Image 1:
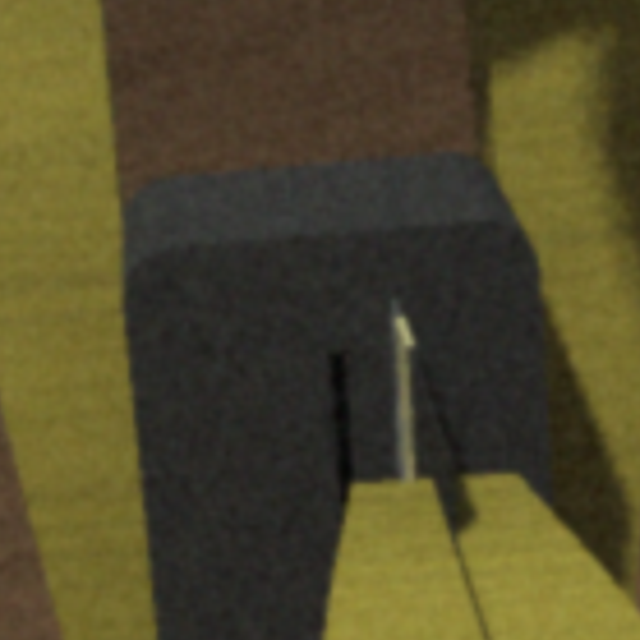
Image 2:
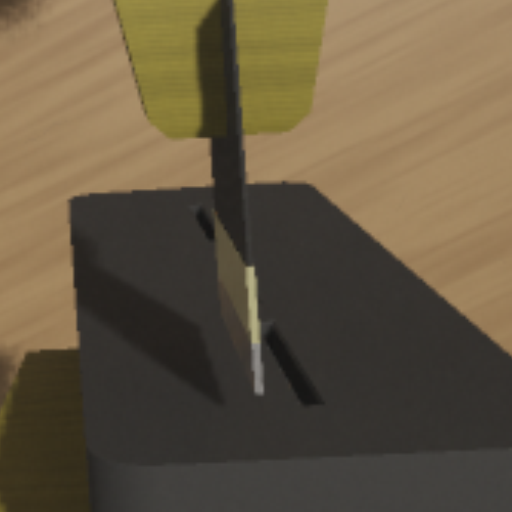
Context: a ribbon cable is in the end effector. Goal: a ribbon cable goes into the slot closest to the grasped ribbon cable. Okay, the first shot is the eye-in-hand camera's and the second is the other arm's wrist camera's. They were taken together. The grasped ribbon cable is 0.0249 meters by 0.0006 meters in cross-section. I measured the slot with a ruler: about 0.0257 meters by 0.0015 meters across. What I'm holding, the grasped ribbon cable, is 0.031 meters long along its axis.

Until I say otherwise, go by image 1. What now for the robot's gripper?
Move the ribbon cable 5.9 mm left and 5.8 mm farther from the camera. Then push it straight in.
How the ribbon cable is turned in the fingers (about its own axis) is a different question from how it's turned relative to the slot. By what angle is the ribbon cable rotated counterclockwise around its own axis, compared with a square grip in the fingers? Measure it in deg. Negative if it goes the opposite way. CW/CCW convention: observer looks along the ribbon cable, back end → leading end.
0
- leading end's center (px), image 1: (400, 425)
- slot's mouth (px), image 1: (348, 481)
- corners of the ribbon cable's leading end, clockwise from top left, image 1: (390, 303), (397, 303), (410, 543), (403, 544)
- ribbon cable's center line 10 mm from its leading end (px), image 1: (416, 477)
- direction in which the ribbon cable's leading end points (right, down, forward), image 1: [0.03, -0.25, 0.97]
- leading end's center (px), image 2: (239, 349)
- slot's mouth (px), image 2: (285, 358)
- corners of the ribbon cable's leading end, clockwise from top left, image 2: (221, 314), (228, 314), (262, 391), (254, 392)
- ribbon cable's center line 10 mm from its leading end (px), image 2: (231, 235)
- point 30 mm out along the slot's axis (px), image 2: (265, 32)
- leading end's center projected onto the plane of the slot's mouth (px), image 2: (242, 384)
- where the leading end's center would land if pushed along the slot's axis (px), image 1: (395, 410)
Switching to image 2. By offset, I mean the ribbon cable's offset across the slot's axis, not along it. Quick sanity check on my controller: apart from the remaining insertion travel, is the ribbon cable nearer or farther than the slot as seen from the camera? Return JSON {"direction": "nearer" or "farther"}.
{"direction": "nearer"}
